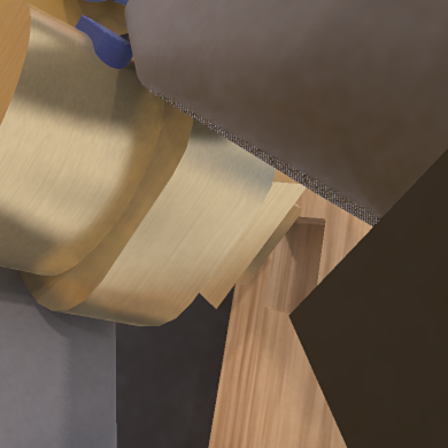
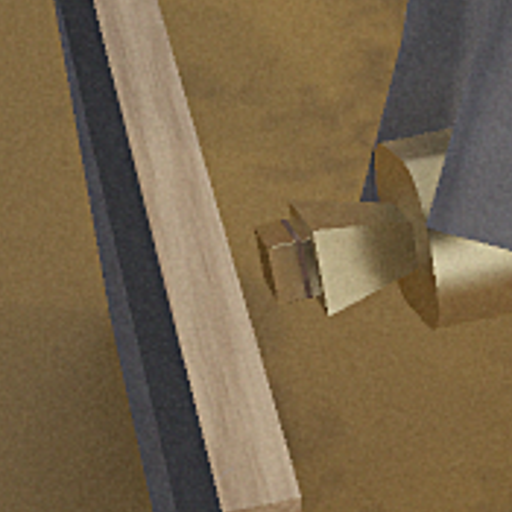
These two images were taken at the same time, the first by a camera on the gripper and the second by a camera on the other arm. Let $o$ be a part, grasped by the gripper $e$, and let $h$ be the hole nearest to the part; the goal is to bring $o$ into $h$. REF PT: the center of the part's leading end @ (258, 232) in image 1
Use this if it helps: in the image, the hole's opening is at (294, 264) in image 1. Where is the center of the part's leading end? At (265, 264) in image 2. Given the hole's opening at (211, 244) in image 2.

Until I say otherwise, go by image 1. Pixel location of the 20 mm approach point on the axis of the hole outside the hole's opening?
(207, 236)

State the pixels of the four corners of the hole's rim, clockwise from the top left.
(278, 214), (325, 218), (312, 319), (264, 307)

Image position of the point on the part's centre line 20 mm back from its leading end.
(169, 201)

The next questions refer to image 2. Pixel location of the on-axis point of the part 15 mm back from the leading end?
(374, 241)

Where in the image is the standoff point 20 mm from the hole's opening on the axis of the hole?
(357, 218)

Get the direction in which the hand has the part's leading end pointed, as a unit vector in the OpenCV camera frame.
[-0.97, 0.22, -0.13]

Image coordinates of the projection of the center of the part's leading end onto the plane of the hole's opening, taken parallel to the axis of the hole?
(217, 273)

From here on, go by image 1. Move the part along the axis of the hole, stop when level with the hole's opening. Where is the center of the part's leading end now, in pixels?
(284, 241)

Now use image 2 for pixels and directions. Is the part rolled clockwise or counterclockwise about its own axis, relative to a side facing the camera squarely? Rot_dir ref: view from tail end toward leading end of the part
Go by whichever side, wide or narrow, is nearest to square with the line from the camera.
counterclockwise

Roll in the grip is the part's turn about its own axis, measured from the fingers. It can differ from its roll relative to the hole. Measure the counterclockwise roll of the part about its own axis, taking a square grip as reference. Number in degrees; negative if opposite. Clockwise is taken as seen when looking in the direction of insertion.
6

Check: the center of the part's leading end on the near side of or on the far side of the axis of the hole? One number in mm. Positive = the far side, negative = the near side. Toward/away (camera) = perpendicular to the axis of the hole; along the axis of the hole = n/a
-0.6

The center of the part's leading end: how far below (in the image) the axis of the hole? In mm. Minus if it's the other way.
3.9

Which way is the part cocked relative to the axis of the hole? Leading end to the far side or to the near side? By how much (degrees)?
1° to the far side

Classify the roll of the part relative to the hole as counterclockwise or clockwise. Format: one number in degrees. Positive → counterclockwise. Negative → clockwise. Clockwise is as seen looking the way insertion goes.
-32

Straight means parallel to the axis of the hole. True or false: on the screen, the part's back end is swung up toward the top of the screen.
True

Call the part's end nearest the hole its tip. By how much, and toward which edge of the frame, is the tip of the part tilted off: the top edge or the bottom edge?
2° toward the bottom edge

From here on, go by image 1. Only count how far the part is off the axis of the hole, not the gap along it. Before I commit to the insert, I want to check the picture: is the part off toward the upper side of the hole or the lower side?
It's off toward the upper side in the picture.
